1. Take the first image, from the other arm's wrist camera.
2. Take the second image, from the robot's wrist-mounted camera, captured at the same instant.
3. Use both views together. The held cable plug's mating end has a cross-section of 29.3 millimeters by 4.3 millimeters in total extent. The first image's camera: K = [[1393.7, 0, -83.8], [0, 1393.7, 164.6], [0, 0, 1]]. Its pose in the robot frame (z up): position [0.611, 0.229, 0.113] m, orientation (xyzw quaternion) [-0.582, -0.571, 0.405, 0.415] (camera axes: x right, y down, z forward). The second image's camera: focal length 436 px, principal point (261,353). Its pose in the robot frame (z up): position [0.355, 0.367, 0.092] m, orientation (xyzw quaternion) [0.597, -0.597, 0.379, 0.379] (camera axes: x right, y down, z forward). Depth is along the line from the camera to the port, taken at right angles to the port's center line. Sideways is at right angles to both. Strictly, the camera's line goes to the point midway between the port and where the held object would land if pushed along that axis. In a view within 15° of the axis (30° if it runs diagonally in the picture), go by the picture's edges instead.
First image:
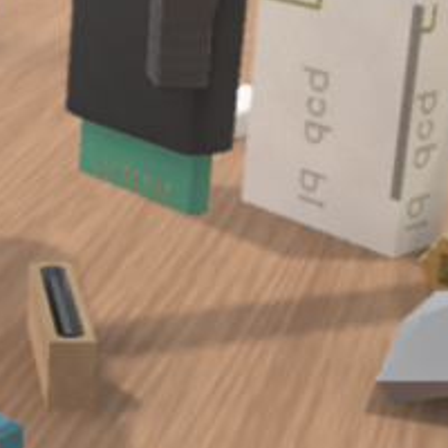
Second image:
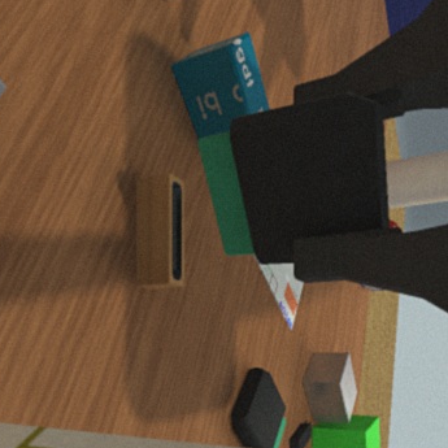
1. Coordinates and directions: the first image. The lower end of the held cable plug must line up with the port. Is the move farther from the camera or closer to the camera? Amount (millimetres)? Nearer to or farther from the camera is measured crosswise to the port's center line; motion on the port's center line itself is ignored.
0.4 mm farther
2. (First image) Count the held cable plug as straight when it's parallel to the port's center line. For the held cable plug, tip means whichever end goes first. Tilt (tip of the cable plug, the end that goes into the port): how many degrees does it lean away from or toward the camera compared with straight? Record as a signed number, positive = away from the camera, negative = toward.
-3°
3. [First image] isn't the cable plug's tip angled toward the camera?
yes
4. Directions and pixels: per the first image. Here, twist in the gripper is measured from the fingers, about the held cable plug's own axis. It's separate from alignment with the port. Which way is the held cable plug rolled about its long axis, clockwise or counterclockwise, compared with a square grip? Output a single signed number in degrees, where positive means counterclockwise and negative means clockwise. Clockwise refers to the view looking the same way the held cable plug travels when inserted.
31
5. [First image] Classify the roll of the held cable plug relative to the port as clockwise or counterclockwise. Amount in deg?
31 deg counterclockwise
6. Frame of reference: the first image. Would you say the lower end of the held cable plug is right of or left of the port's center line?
Right
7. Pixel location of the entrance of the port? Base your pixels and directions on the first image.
(60,299)
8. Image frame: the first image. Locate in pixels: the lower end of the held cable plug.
(139,190)
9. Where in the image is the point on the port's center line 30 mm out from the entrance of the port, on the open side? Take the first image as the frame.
(67,134)
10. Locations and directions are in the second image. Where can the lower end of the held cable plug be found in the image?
(215,200)
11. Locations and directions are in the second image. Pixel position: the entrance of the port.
(176,231)
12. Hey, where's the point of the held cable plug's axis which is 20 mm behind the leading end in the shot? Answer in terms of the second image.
(286,190)
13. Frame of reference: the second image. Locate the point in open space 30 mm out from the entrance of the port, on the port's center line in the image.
(267,218)
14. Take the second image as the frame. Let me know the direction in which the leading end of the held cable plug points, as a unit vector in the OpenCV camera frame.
[-0.89, -0.05, 0.45]
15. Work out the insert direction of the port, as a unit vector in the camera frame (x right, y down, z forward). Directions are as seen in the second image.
[-0.91, 0.00, 0.43]
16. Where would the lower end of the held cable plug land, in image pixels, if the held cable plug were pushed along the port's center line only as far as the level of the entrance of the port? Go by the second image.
(150,211)
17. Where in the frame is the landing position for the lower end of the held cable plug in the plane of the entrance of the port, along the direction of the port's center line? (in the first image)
(133,305)
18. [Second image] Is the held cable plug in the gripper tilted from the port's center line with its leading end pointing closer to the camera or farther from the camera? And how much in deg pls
3 deg farther
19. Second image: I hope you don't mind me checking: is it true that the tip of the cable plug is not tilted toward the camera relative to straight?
Yes
